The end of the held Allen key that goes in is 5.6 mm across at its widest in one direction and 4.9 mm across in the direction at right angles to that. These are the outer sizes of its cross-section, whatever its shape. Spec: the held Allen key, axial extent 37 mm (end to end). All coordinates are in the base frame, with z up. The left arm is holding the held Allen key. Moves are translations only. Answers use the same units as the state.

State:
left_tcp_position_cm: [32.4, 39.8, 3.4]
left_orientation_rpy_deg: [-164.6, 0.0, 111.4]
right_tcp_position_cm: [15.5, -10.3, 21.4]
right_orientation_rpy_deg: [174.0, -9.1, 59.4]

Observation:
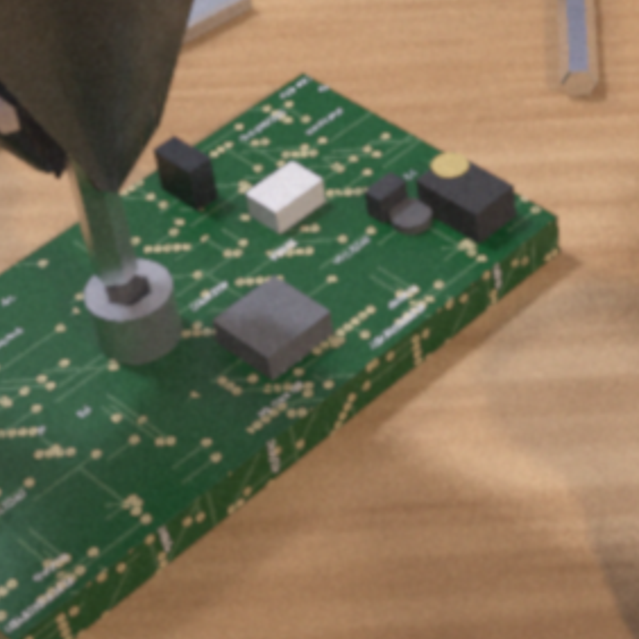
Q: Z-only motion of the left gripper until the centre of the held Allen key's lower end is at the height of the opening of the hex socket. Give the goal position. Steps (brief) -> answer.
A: Now at [32.4, 39.8, 3.4]
Move by [0.0, 0.0, -0.2]
x: 32.4 + 0.0 = 32.4
y: 39.8 + 0.0 = 39.8
z: 3.4 - 0.2 = 3.2
=> [32.4, 39.8, 3.2]

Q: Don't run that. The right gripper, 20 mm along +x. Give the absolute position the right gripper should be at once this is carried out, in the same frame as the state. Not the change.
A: [17.5, -10.3, 21.4]
